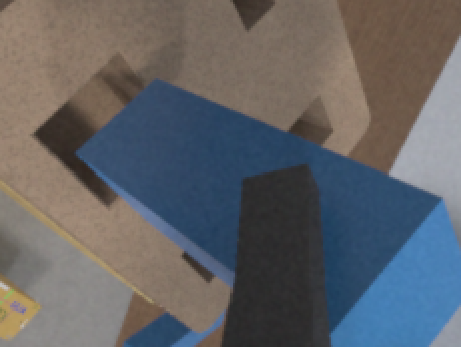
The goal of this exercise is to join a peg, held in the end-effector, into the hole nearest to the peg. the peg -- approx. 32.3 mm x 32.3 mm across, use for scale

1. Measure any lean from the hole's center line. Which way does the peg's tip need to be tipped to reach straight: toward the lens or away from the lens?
Toward the lens, by 8°.
